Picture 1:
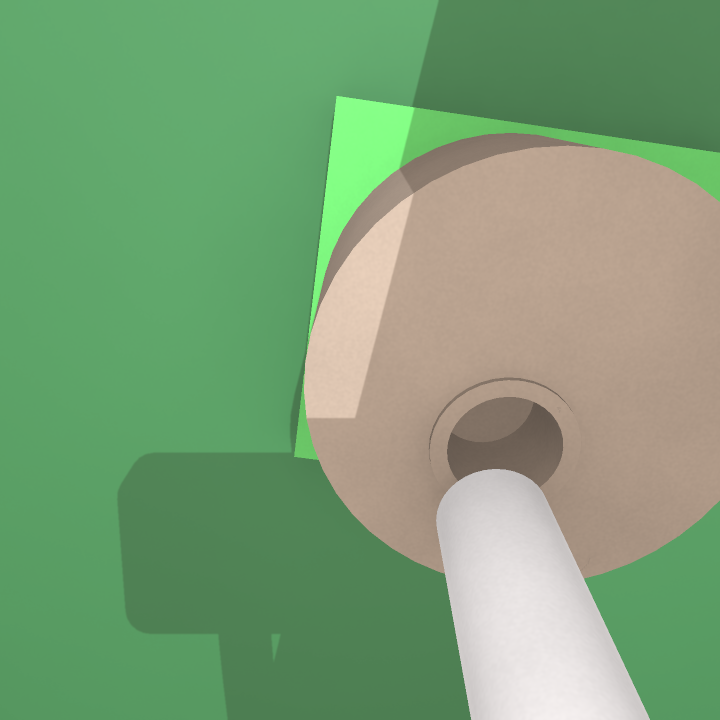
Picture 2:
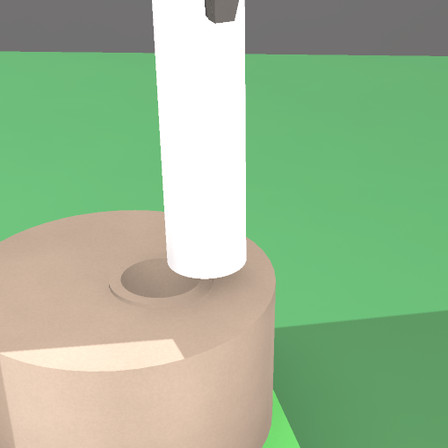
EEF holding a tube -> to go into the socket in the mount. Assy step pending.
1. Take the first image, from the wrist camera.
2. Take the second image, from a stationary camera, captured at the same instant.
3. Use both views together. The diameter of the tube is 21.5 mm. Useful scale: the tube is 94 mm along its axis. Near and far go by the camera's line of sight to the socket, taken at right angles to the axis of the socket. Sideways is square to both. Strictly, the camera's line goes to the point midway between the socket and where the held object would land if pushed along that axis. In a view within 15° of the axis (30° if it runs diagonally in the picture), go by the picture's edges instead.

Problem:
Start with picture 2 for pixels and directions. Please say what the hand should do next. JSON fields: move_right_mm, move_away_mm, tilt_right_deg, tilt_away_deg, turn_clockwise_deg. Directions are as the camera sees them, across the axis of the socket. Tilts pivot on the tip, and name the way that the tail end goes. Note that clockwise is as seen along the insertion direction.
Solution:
{"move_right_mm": -12.7, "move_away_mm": -1.8, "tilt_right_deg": 1, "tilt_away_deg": 0, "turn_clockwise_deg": 0}
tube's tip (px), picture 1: (492, 518)
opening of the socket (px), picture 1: (505, 449)
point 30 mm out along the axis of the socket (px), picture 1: (543, 546)
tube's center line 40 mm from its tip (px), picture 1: (546, 686)
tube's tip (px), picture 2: (206, 259)
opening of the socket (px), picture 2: (160, 277)
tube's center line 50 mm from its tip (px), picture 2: (200, 77)
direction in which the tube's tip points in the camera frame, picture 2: [0.05, 0.85, 0.53]
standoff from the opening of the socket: 4 mm
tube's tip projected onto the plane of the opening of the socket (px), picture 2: (207, 272)
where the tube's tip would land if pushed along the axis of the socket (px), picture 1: (488, 506)
